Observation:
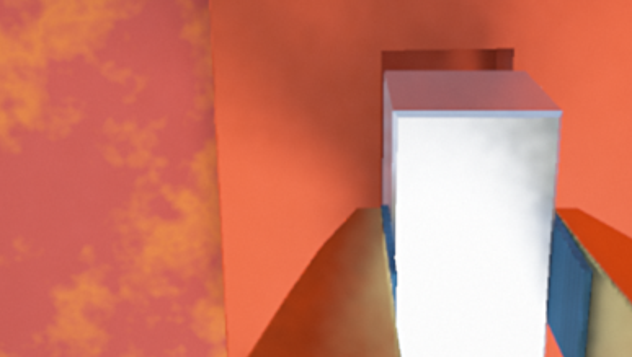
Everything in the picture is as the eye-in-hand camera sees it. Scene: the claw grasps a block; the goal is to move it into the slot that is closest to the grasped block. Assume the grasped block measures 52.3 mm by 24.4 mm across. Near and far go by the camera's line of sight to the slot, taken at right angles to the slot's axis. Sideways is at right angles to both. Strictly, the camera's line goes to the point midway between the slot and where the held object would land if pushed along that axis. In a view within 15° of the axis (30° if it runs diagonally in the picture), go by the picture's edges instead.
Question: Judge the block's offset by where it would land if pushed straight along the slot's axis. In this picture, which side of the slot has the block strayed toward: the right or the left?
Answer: It has strayed toward the left.

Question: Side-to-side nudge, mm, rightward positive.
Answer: 1.1 mm

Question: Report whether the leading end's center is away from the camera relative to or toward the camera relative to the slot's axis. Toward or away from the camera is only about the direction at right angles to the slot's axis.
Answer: Away

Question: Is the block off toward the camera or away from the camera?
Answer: away from the camera

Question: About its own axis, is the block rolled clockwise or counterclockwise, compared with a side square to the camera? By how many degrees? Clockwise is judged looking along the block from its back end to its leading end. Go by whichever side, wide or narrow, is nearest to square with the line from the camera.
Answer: Clockwise, 18°
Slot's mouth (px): (445, 180)
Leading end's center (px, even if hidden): (449, 206)
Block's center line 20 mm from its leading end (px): (471, 273)
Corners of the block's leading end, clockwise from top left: (388, 73), (519, 73), (505, 327), (385, 326)
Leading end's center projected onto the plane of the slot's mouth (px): (441, 186)
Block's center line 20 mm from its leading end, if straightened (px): (475, 270)
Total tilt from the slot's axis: 2°
